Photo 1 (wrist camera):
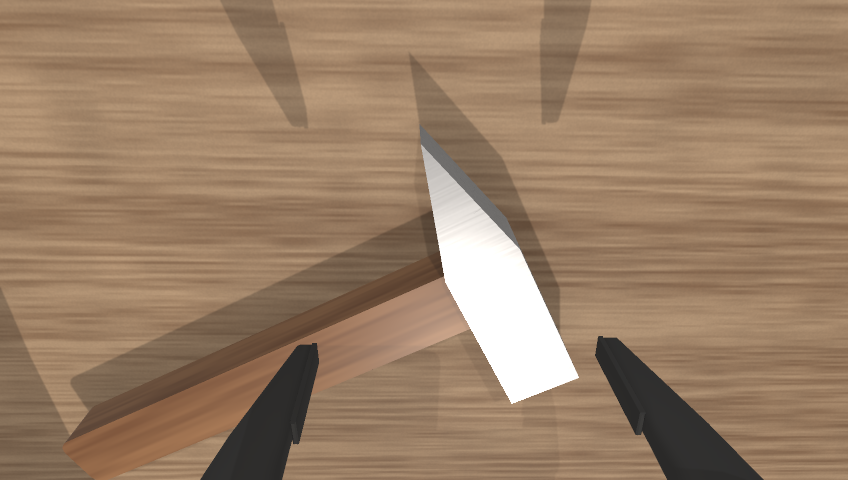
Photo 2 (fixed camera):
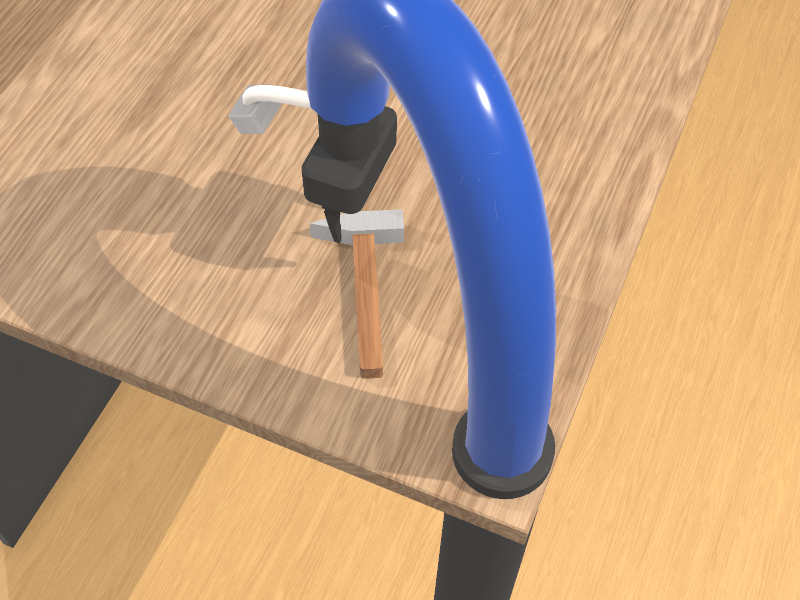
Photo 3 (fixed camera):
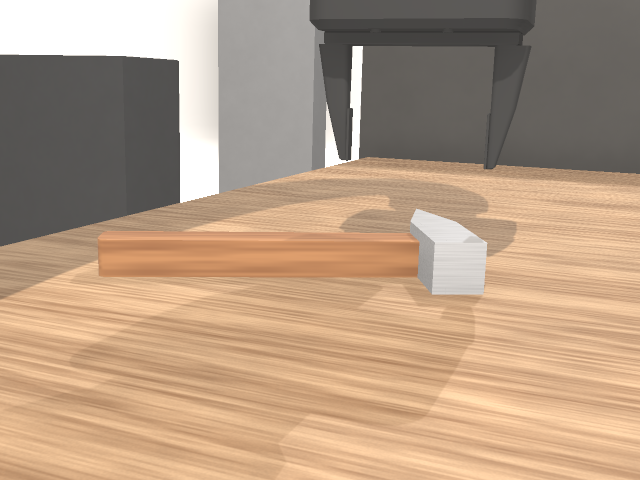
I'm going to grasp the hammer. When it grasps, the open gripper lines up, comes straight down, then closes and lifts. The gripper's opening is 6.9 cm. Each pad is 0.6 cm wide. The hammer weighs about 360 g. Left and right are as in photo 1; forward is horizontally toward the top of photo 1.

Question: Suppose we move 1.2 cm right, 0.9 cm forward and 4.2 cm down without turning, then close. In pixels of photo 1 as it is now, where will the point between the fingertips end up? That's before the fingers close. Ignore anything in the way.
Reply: [485, 243]

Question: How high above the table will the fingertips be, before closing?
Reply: 1.1 cm

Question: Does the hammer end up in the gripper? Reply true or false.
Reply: true

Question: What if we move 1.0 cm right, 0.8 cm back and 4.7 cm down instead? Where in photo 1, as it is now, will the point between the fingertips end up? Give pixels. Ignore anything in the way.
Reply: [474, 283]

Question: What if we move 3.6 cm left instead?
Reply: [313, 351]
